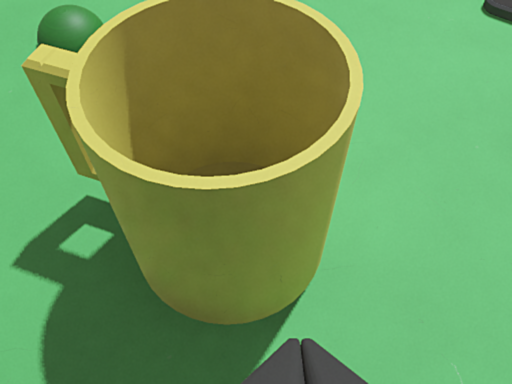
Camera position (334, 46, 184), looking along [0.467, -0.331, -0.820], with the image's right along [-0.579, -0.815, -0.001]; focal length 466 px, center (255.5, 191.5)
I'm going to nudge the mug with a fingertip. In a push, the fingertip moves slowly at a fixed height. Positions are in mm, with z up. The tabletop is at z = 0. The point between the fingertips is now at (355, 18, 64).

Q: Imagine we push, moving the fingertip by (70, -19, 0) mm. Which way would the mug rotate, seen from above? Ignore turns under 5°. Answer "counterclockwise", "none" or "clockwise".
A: none

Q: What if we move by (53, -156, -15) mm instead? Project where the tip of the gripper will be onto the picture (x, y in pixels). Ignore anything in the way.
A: (497, 57)
